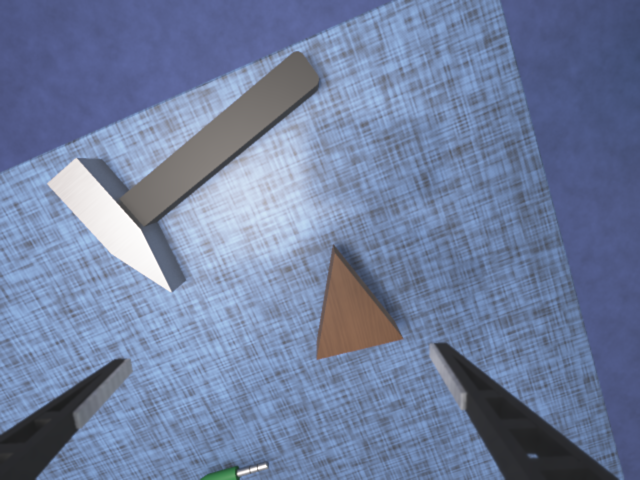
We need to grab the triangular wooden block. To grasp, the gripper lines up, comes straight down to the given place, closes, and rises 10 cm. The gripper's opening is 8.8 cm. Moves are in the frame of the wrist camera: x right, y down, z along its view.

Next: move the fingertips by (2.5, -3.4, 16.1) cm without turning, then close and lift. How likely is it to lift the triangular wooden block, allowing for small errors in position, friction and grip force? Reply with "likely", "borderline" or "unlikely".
unlikely

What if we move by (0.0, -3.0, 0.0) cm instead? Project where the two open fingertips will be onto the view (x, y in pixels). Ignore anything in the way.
(132, 262) and (429, 247)

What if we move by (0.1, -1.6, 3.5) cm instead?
(182, 291) and (404, 280)

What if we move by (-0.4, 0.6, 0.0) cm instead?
(119, 384) and (416, 370)

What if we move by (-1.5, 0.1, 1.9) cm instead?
(119, 348) and (369, 336)

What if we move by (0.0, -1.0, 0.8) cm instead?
(146, 323) and (421, 310)

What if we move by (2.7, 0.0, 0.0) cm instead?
(222, 364) and (519, 349)
